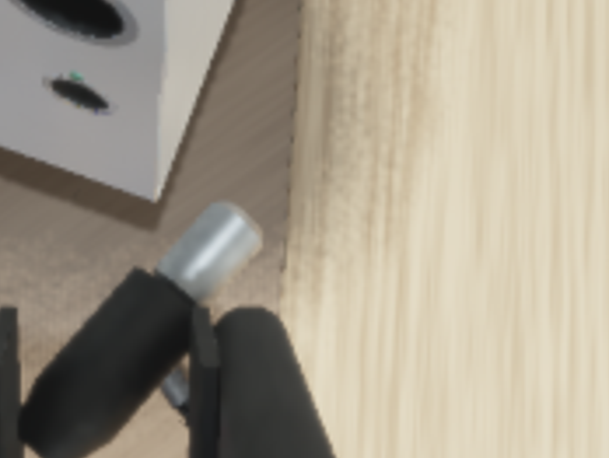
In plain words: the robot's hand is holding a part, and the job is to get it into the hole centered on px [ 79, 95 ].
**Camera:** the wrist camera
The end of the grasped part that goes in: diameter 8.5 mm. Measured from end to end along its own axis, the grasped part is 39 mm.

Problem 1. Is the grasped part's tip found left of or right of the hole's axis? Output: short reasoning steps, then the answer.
Tip at [242, 217], hole at [79, 95]
Gap along the axis ≈ 13.2 mm
Pushed straight in, it lands at [276, 125]
Its miss has a component of 194.8 px right
Scale that way ≈ 7.38 px/mm
Offset = 194.8 / 7.38 = 26.4 mm
Final answer: Right
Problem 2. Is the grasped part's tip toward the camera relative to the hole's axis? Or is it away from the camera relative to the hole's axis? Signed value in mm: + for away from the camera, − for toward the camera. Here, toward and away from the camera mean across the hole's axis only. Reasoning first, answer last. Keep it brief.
Tip at [242, 217], hole at [79, 95]
Gap along the axis ≈ 13.2 mm
Pushed straight in, it lands at [276, 125]
Its miss has a component of 45.3 px toward the camera
Scale that way ≈ 2.61 px/mm
Offset = 45.3 / 2.61 = 17.4 mm
Final answer: -17.4
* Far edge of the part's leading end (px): [239, 222]
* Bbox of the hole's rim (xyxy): [50, 79, 108, 110]
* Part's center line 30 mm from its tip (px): [86, 395]
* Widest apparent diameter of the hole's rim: 63 px
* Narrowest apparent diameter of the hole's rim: 21 px
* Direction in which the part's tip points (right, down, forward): [0.65, -0.75, 0.12]
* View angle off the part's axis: 76 deg
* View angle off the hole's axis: 71 deg
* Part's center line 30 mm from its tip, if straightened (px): [161, 439]
